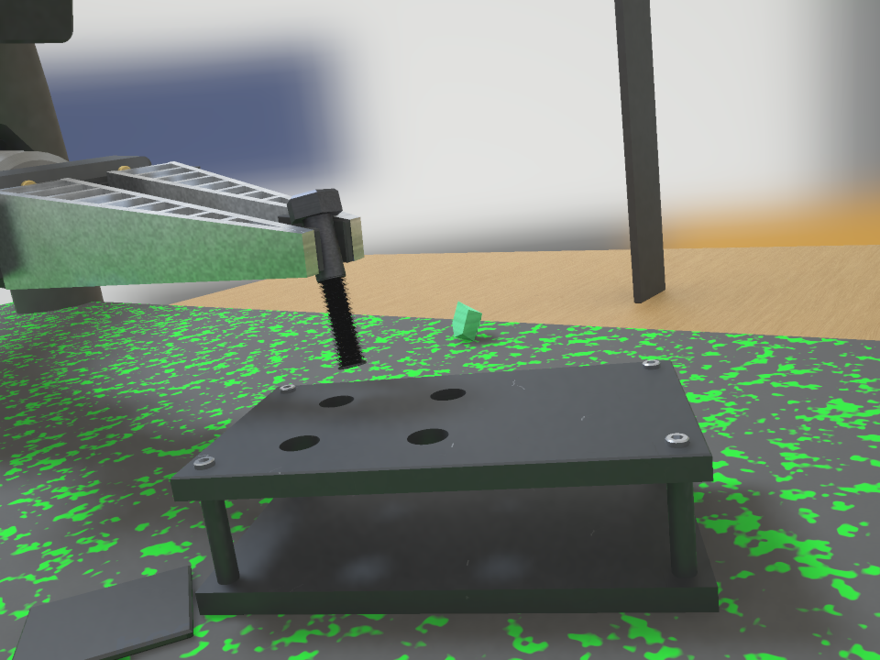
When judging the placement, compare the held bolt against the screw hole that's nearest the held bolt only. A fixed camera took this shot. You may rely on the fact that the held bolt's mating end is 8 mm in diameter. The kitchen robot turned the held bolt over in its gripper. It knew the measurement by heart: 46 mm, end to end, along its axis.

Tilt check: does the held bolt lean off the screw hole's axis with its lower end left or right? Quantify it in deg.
4° right

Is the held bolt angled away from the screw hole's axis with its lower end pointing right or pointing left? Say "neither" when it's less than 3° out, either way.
Right

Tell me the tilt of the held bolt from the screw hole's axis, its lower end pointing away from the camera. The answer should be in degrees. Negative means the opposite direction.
-11
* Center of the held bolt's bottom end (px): (352, 366)
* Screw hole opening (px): (336, 401)
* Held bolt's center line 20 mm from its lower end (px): (334, 291)
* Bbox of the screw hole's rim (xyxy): [319, 395, 353, 407]
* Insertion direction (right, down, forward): [0.12, 0.97, 0.23]
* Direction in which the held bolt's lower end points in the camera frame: [0.23, 0.97, 0.05]
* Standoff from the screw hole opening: 8.9 mm
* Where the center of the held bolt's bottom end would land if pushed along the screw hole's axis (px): (357, 398)
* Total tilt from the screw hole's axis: 12°
